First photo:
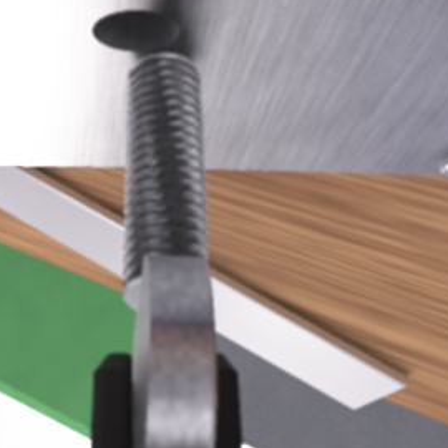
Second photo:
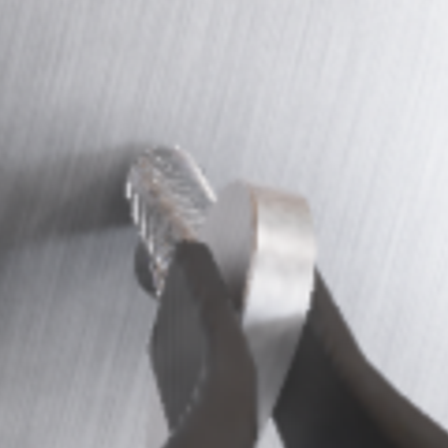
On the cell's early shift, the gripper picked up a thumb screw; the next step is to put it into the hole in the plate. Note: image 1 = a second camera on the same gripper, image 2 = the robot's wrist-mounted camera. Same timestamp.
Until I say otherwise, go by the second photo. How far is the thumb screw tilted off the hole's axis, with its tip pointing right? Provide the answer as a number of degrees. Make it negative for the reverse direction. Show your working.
Tip at x=164, y=182
10 mm back along its center line: x=180, y=221
If it were straight, that would be at x=185, y=195
The difference has a component of 4.0 px left
At about 10.6 px/mm, that's 4.0 / 10.6 = 0.4 mm
Its tail end leans asin(0.4 / 10) = 2° that way, so its tip points right
So: +2
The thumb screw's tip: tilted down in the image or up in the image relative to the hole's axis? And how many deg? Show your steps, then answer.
Tip at x=164, y=182
10 mm back along its center line: x=180, y=221
If it were straight, that would be at x=185, y=195
The difference has a component of 26.1 px down in the image
At about 10.74 px/mm, that's 26.1 / 10.74 = 2.4 mm
Its tail end leans asin(2.4 / 10) = 14° that way, so its tip points up in the image
So: up, 14°
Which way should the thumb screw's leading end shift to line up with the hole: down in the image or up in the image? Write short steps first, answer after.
Tip at x=164, y=182, hole at x=177, y=261
Gap along the axis ≈ 1.0 mm
Pushed straight in, it lands at x=162, y=181
Its miss has a component of 80.8 px up in the image
Scale that way ≈ 9.93 px/mm
Offset = 80.8 / 9.93 = 8.1 mm
So: down
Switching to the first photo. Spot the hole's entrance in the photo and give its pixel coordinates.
x=135, y=31
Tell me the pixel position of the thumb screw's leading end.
x=164, y=74
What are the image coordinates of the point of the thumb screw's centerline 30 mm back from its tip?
x=167, y=346
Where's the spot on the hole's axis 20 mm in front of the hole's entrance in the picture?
x=134, y=227
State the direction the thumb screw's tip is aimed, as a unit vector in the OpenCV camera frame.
[0.00, -0.70, 0.72]
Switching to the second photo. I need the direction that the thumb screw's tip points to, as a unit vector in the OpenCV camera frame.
[-0.04, -0.41, 0.91]
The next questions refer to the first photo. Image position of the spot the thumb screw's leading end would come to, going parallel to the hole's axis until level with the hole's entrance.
x=164, y=65
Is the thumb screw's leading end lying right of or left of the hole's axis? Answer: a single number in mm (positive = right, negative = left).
+3.0
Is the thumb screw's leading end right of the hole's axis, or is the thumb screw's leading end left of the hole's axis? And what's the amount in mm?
right, 3.0 mm
